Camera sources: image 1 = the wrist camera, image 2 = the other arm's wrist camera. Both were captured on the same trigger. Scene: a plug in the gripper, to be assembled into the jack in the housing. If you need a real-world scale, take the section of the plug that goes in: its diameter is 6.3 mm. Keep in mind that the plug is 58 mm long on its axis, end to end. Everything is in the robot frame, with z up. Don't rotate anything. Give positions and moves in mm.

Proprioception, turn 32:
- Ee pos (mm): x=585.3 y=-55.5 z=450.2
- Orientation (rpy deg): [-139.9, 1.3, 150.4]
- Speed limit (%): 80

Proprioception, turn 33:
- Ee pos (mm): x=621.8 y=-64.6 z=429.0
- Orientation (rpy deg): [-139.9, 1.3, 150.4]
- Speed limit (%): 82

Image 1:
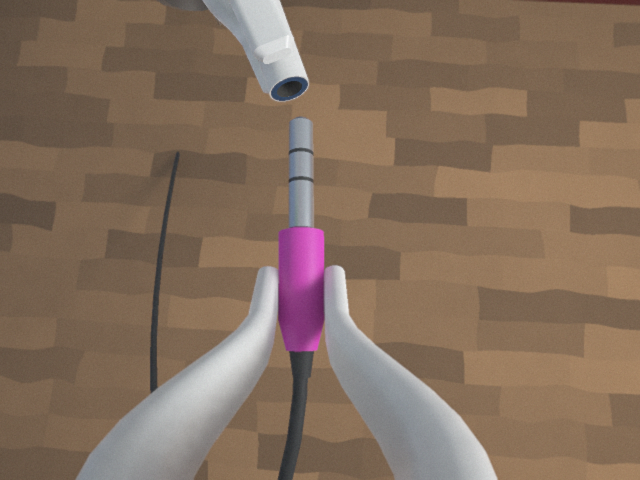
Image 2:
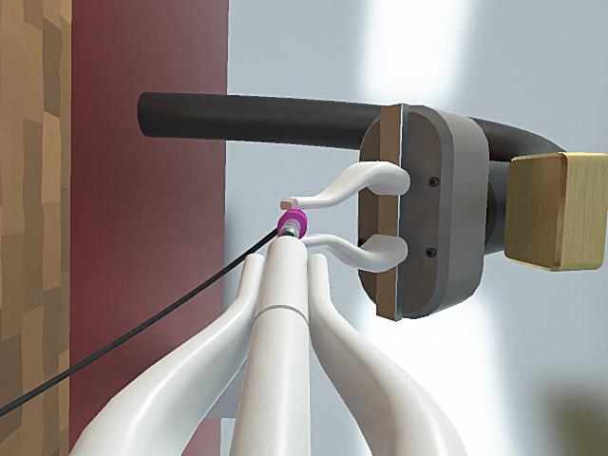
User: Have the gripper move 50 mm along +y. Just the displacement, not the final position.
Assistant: x=0.0 y=50.0 z=0.0
